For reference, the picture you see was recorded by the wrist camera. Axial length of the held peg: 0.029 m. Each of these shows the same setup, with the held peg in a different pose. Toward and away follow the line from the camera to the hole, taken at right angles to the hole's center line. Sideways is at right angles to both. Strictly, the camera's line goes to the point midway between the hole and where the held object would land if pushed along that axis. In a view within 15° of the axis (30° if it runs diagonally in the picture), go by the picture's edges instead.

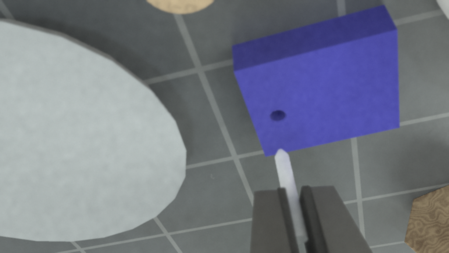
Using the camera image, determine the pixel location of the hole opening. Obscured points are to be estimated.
(277, 116)

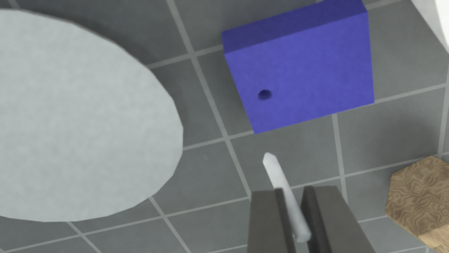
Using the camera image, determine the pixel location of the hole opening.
(264, 95)

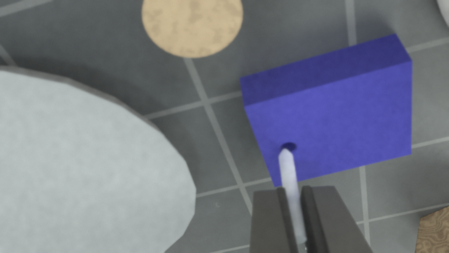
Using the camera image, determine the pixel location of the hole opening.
(288, 148)

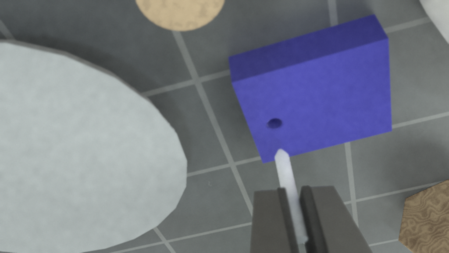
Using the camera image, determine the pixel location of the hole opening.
(274, 124)

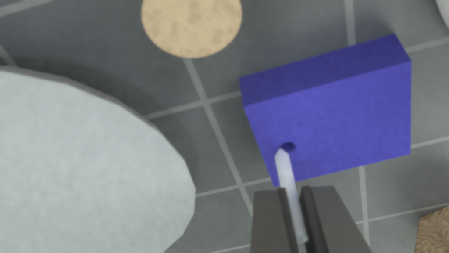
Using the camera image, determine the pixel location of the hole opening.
(287, 148)

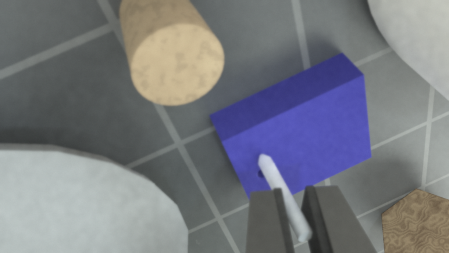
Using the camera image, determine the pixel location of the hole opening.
(264, 173)

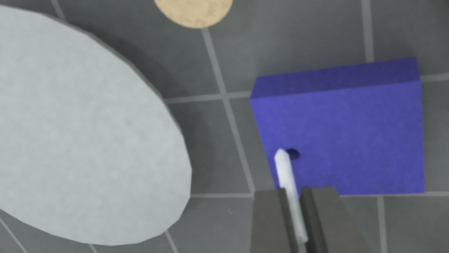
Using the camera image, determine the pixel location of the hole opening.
(291, 155)

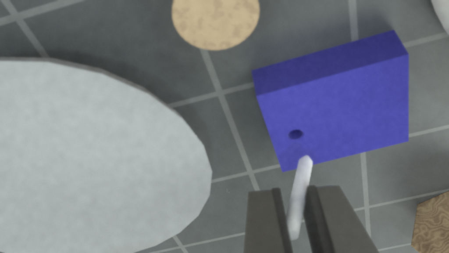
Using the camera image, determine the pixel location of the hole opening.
(295, 135)
